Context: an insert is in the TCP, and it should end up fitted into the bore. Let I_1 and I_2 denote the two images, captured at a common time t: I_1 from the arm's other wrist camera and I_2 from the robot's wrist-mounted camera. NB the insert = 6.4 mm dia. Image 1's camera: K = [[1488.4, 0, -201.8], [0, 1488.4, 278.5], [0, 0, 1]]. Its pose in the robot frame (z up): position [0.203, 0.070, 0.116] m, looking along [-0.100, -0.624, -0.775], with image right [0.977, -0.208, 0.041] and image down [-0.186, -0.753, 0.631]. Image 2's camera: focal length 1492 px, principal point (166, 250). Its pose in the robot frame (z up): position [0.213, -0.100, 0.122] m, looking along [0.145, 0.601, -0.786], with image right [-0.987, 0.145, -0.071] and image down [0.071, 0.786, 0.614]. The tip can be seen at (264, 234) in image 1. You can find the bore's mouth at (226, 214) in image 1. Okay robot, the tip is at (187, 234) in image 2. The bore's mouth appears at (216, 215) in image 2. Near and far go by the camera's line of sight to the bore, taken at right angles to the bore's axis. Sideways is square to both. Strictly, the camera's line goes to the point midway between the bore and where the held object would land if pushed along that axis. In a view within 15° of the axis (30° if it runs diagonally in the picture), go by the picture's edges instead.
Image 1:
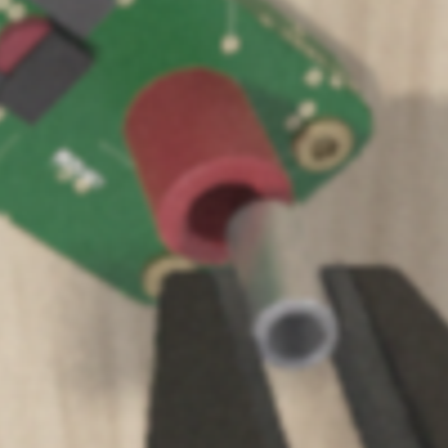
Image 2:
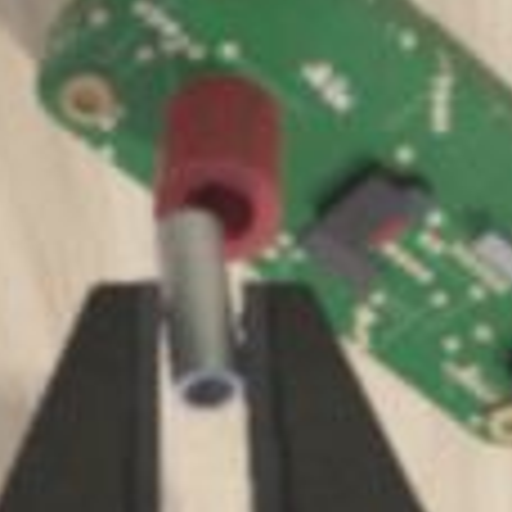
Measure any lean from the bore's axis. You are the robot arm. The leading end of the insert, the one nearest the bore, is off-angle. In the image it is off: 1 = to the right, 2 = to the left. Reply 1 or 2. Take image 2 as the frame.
2
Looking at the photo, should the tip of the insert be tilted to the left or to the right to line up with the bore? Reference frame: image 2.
To the right.
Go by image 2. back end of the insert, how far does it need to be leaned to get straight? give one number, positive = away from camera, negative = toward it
-11°
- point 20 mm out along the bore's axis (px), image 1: (292, 364)
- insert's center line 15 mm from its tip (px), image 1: (290, 318)
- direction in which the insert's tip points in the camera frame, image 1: [0.13, -0.48, 0.87]
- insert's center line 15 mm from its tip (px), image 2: (205, 366)
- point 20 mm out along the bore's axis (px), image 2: (205, 360)
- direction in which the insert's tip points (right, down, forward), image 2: [-0.09, -0.75, 0.65]
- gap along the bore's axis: 3 mm
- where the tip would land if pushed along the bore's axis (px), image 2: (189, 214)
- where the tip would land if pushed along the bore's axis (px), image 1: (254, 212)
